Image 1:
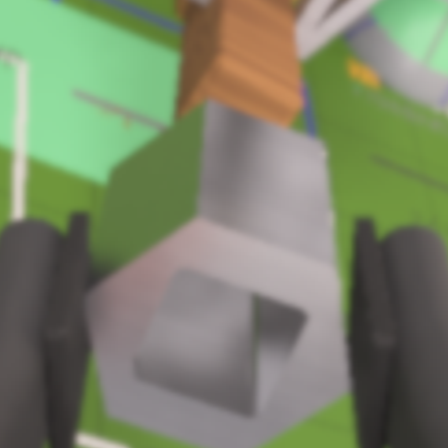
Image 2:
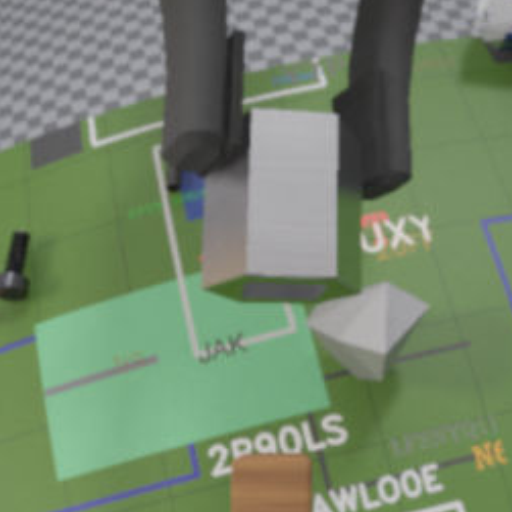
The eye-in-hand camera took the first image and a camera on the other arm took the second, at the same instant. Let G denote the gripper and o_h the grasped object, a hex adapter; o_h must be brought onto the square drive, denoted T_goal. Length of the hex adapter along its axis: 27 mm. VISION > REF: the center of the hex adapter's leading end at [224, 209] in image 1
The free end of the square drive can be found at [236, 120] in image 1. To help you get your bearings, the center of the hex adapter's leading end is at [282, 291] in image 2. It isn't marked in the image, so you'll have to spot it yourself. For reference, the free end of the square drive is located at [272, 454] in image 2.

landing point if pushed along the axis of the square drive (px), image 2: [283, 454]
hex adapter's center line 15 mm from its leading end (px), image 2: [284, 205]
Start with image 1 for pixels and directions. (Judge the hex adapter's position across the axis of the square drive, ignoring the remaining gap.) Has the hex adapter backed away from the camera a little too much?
No
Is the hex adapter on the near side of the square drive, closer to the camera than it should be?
Yes
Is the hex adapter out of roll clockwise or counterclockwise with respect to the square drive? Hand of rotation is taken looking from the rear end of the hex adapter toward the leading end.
counterclockwise
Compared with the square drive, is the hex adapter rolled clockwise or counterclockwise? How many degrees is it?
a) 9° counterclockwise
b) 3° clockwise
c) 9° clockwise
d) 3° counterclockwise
a
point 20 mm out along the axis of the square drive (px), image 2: [272, 332]
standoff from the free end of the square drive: 27 mm
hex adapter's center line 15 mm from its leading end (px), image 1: [221, 278]
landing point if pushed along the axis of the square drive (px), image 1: [227, 110]
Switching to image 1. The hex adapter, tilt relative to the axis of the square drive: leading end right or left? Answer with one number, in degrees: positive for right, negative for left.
1
